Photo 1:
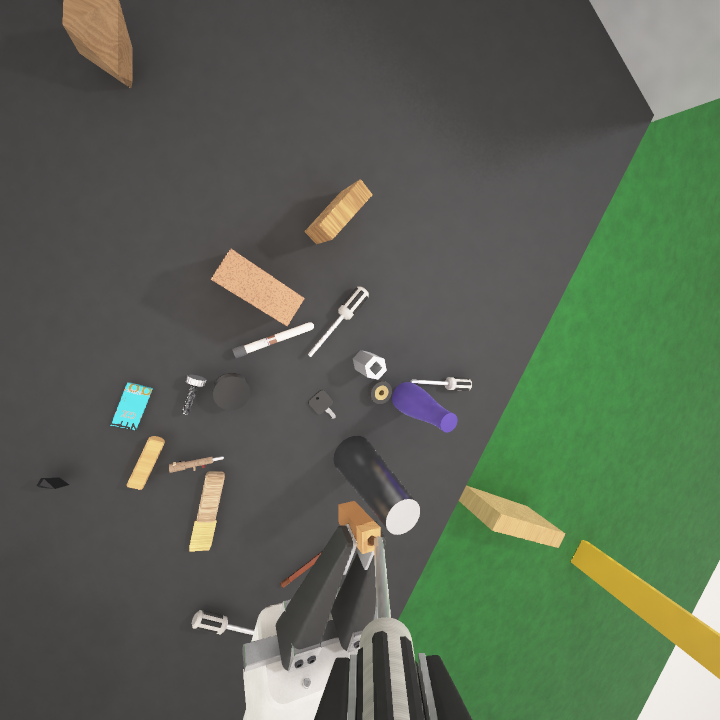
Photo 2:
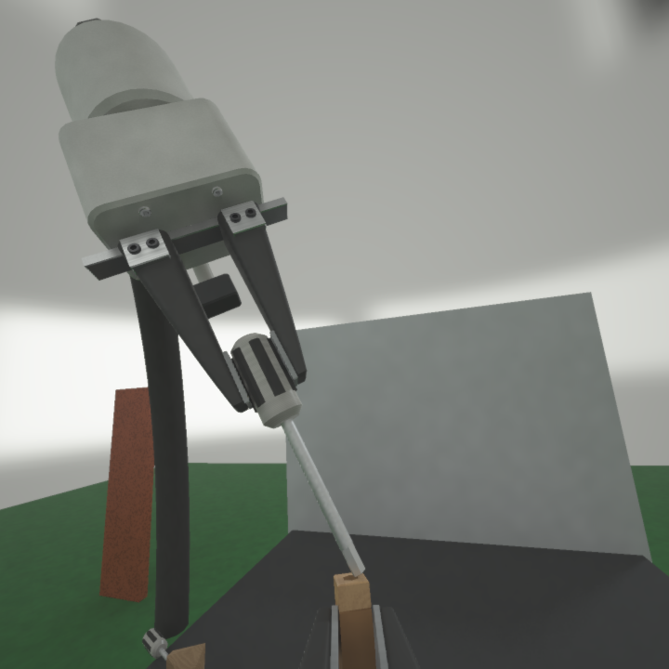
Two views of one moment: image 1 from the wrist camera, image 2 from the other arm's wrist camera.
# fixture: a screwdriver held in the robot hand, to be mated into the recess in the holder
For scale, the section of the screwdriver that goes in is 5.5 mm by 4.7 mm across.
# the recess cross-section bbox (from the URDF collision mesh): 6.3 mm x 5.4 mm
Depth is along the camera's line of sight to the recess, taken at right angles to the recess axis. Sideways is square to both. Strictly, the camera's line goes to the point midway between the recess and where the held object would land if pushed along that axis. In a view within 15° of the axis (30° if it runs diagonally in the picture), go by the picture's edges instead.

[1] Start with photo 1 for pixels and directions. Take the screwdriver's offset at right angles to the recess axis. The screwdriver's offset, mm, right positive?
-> 2.9 mm
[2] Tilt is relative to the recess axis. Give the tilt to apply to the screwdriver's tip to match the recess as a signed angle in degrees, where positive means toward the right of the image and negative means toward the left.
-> -19°
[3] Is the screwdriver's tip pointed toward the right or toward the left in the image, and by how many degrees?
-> Toward the right, 19°
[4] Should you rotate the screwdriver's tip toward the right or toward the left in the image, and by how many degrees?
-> Toward the left, 19°
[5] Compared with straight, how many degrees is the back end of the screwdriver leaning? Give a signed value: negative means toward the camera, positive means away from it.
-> -16°
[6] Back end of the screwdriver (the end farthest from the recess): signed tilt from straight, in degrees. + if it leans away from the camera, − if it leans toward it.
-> -16°
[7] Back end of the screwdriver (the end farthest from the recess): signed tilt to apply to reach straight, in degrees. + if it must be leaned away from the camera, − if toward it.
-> 16°
